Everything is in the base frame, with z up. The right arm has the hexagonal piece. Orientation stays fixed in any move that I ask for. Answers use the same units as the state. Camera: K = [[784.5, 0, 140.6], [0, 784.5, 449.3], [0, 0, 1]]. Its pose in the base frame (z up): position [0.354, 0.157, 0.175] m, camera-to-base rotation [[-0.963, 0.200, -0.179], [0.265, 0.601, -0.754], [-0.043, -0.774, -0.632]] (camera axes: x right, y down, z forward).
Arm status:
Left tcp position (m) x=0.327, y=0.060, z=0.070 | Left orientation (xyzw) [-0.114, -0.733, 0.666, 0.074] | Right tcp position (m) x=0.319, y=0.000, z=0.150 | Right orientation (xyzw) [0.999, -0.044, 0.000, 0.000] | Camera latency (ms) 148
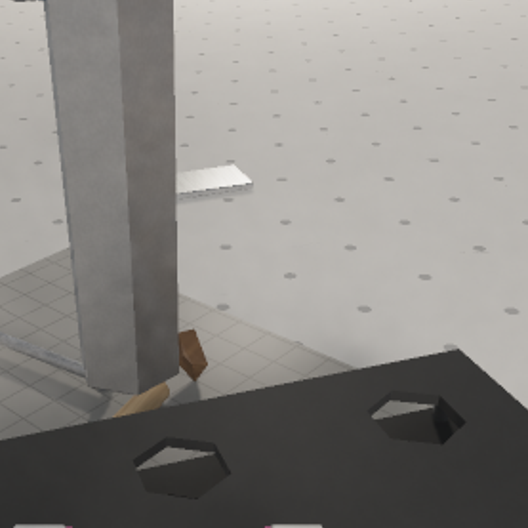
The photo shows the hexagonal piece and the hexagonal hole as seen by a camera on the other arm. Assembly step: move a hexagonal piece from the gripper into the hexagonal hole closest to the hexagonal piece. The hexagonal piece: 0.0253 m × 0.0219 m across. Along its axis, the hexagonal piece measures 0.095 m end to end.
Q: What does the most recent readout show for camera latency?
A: 148 ms
